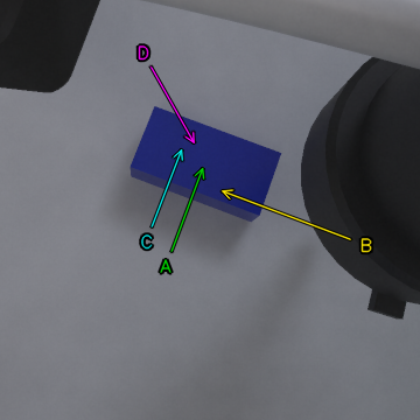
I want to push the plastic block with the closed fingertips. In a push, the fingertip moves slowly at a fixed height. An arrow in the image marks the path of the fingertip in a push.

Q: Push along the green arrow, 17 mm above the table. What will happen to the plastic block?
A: It slides along with almost no turn.
